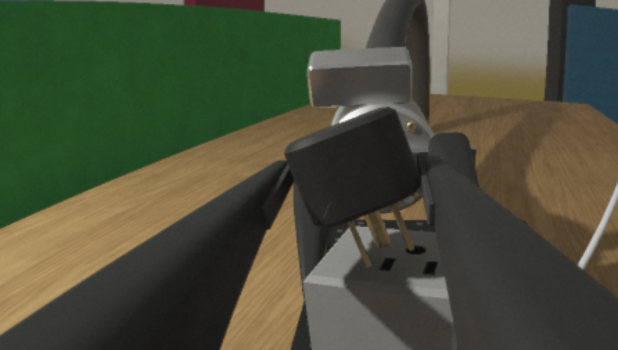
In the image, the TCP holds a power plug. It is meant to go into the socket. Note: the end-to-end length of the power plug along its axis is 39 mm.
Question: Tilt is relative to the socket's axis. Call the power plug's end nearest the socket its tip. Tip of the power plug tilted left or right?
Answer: Right
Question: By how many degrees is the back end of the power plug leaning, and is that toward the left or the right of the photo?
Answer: 20°, toward the left.
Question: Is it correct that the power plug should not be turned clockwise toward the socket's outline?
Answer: No
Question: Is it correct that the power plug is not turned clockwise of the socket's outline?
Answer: Yes
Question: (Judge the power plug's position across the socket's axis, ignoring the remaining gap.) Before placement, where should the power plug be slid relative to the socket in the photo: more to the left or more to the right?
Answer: It should be slid more to the right.
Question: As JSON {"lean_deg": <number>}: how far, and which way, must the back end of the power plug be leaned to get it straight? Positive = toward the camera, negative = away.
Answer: {"lean_deg": 5}
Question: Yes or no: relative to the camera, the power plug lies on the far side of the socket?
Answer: No
